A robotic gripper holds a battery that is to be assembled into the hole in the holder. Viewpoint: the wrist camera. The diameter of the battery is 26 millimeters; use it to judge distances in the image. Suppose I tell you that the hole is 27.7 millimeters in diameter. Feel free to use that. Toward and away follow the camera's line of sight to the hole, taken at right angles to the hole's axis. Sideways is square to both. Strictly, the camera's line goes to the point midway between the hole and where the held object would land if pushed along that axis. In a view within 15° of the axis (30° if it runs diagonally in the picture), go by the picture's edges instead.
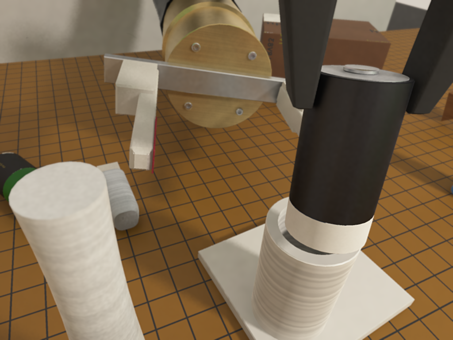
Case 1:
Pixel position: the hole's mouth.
(313, 226)
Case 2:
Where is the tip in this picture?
(324, 228)
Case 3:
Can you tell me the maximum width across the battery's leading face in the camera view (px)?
83 px
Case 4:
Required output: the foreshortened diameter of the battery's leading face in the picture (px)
43 px
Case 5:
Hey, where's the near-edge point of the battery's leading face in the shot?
(316, 251)
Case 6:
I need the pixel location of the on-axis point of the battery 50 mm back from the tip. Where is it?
(360, 72)
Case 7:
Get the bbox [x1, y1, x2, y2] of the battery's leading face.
[284, 207, 366, 254]
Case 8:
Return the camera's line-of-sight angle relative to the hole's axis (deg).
46 degrees
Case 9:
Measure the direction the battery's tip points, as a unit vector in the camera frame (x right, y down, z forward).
[-0.06, 0.90, 0.43]
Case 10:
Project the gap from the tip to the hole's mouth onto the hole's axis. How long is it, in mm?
14.0 mm
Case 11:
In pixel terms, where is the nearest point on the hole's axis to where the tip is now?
(322, 199)
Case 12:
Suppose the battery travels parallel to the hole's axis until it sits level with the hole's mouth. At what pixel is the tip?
(314, 255)
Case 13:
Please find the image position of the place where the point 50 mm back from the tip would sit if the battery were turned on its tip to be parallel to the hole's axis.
(374, 83)
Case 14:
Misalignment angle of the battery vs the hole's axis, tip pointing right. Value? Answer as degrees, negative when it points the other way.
5
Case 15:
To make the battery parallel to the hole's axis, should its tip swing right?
No
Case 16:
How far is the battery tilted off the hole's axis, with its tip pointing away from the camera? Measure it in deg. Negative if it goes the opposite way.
-11
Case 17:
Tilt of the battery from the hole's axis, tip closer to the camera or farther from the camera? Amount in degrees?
Closer, 11 degrees
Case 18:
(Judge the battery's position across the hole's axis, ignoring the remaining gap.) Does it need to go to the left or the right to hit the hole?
left
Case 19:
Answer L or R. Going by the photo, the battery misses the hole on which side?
R
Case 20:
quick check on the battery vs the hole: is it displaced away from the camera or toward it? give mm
toward the camera, 14.2 mm
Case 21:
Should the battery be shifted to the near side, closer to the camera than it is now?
No
